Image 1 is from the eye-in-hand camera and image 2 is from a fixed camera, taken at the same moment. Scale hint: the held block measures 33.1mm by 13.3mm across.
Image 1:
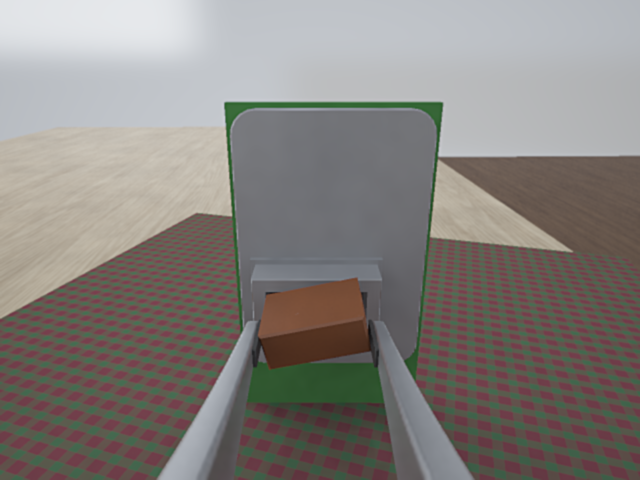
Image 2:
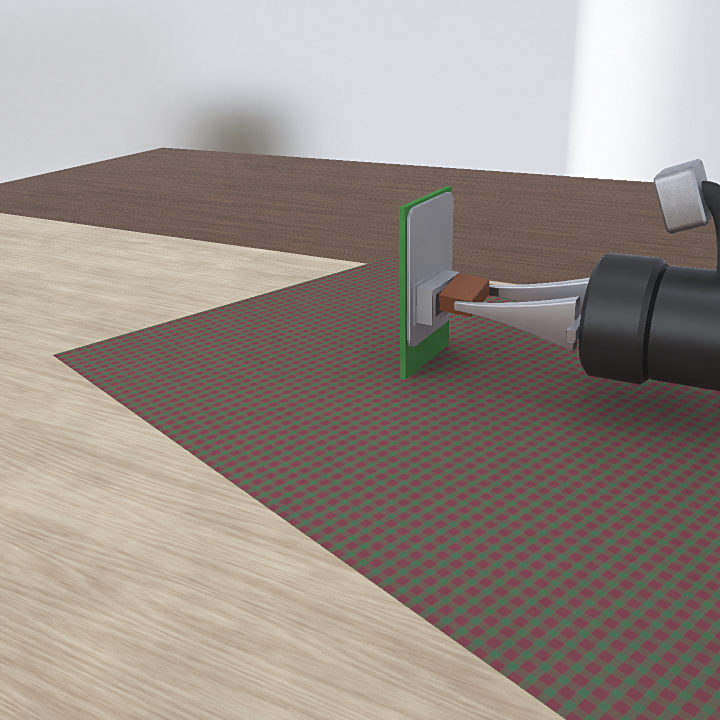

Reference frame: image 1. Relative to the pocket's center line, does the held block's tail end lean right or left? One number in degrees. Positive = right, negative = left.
0
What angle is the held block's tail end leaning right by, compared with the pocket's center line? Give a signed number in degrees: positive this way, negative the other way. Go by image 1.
0
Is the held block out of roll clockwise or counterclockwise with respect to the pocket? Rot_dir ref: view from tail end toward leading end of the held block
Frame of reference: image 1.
counterclockwise
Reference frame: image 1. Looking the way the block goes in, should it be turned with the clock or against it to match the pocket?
With it
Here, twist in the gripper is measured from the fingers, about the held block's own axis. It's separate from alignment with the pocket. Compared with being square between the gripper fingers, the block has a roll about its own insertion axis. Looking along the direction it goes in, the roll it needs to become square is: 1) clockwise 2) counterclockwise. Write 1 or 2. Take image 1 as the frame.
1
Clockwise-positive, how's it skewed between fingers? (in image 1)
-13°
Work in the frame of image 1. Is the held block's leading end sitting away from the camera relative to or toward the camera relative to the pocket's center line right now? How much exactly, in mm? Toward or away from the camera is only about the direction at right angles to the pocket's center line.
toward, 5.7 mm
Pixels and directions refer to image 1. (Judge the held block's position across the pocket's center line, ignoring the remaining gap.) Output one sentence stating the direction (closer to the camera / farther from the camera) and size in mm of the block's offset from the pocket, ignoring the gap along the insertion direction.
The block is 5.7 mm closer to the camera.
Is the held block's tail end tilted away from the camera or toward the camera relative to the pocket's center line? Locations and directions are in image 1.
away
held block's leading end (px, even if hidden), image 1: (315,300)
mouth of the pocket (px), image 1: (316,312)
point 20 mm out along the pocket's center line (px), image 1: (316,344)
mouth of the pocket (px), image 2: (446,298)
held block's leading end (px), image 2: (448,291)
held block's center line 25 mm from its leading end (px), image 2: (479,297)
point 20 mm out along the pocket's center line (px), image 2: (471,302)
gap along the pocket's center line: 1.4 mm
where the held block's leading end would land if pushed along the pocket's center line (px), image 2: (446,291)
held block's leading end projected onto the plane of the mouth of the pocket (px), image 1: (315,299)
